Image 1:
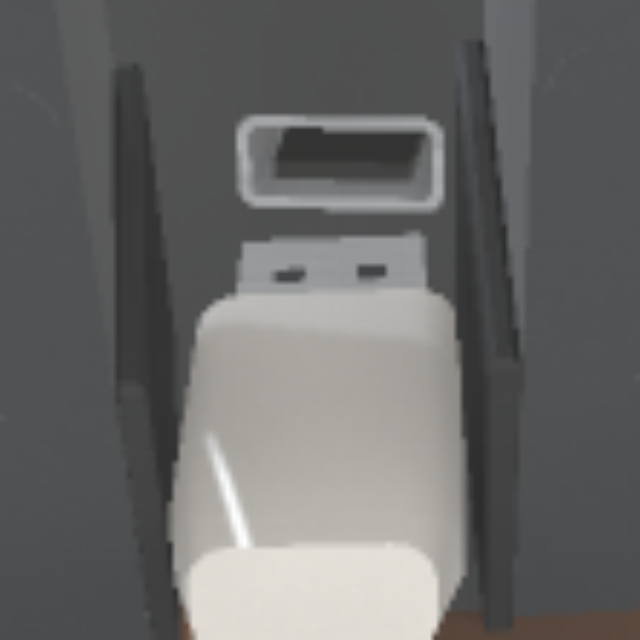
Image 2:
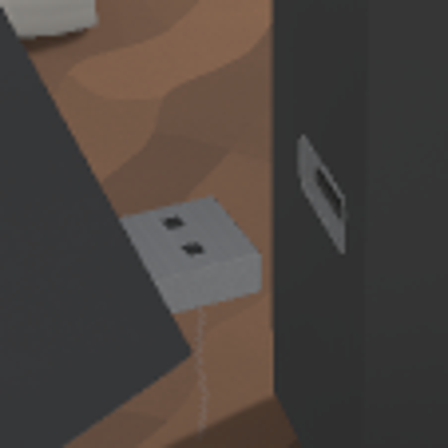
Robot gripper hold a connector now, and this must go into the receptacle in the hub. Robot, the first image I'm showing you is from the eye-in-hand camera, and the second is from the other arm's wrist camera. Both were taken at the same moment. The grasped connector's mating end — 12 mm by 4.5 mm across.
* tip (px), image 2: (237,242)
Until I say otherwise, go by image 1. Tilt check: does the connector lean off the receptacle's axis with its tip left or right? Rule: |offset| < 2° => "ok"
left
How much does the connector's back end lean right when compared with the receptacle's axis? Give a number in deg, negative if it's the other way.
6.2
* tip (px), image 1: (334,267)
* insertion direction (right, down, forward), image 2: [0.95, -0.13, 0.29]
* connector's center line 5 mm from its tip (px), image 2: (190,254)
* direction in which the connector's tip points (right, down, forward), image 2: [0.91, -0.17, 0.38]
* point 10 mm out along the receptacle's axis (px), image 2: (225,209)
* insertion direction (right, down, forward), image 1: [0.19, -0.56, 0.81]
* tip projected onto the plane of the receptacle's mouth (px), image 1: (353,210)
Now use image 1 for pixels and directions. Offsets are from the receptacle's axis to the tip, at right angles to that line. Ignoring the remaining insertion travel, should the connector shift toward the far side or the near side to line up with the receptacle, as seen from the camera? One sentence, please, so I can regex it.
It should shift toward the near side.
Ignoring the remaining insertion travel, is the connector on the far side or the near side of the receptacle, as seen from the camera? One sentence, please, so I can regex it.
It is on the far side.
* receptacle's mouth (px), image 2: (322,193)
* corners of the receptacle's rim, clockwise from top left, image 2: (303,139), (343,203), (343,248), (303,182)
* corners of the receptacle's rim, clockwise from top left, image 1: (248,126), (432,130), (432,200), (251,196)
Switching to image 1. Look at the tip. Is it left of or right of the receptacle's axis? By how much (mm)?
1.9 mm right
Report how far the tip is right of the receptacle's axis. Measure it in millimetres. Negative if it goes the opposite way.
1.9
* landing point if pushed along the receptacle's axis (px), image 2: (325,226)
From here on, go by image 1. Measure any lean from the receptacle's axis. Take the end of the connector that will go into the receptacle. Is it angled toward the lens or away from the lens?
Away from the lens
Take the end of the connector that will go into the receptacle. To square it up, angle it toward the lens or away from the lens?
Toward the lens
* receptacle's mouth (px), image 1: (340,163)
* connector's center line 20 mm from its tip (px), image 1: (325,410)
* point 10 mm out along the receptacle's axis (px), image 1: (319,225)
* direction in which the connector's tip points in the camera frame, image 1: [0.08, -0.56, 0.82]
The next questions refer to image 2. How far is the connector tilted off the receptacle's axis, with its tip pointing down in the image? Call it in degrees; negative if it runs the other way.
-3.6
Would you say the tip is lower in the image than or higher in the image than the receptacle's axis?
lower
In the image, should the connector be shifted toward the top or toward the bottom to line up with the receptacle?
Toward the top
